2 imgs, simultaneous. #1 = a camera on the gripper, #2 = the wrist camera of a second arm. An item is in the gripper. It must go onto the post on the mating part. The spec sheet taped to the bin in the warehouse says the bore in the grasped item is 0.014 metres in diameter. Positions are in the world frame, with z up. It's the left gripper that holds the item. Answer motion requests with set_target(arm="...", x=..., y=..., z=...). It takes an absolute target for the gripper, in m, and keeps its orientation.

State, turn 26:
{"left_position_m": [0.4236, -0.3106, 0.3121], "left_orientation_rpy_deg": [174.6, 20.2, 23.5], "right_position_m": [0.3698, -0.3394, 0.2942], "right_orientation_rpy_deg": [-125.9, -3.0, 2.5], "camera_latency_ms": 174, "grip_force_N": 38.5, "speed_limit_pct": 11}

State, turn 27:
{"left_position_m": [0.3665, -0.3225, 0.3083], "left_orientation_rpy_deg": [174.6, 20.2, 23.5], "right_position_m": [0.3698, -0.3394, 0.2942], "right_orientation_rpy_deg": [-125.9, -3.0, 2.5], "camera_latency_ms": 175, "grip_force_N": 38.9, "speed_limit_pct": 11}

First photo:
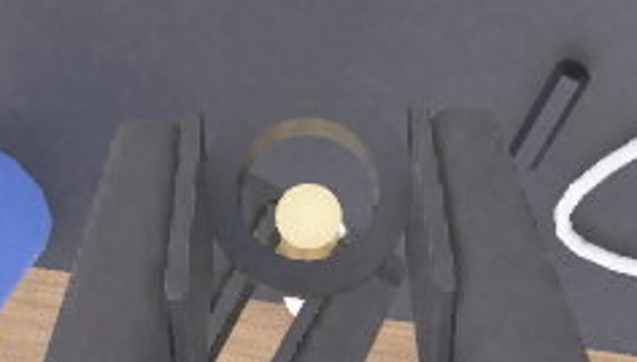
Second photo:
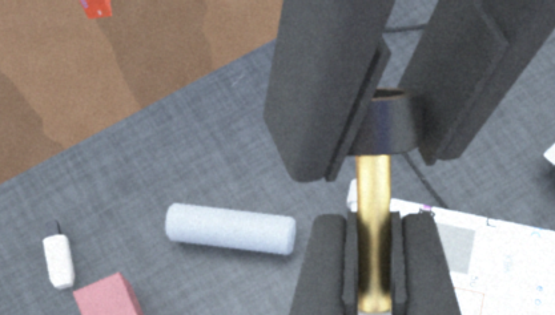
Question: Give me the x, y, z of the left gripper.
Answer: [0.3665, -0.3225, 0.3083]
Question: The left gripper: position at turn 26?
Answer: [0.4236, -0.3106, 0.3121]
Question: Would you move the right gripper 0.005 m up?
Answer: set_target(arm="right", x=0.3698, y=-0.3394, z=0.2992)
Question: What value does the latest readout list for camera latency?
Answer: 175 ms
